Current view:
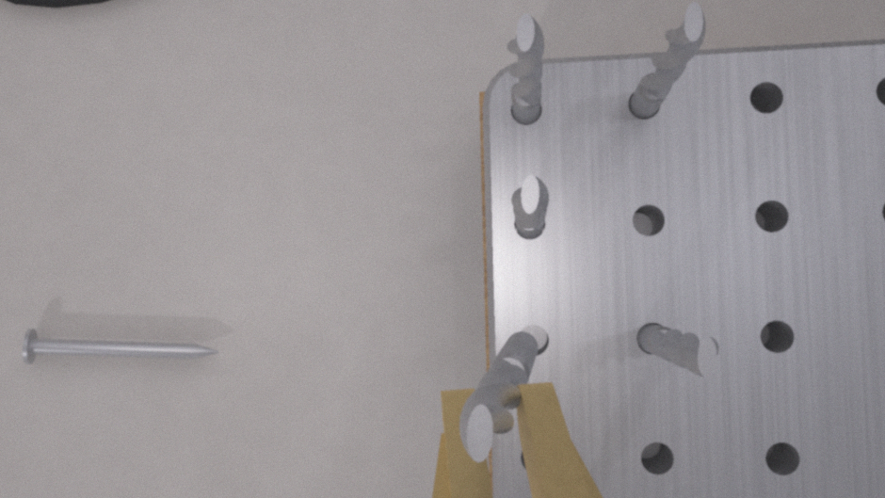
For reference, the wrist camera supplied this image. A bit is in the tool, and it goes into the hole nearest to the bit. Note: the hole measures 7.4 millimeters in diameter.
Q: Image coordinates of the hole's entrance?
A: (533, 340)
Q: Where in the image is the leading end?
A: (522, 347)
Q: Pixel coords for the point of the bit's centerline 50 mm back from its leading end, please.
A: (502, 386)
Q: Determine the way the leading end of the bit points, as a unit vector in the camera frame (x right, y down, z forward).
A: [0.19, -0.01, 0.98]
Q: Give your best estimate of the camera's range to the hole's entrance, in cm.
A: 20.9 cm
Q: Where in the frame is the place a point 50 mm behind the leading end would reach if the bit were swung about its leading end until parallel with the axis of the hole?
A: (519, 366)
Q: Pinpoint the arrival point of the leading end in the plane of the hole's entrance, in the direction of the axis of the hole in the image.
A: (522, 340)
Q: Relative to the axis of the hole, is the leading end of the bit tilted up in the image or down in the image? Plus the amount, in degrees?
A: Up, 3°
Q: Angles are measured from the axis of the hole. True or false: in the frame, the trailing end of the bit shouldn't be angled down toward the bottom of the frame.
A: True
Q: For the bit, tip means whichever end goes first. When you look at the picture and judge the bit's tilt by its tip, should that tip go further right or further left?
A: The tip should go further left.
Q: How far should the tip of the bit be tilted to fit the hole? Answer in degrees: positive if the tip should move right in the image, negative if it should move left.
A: -3°
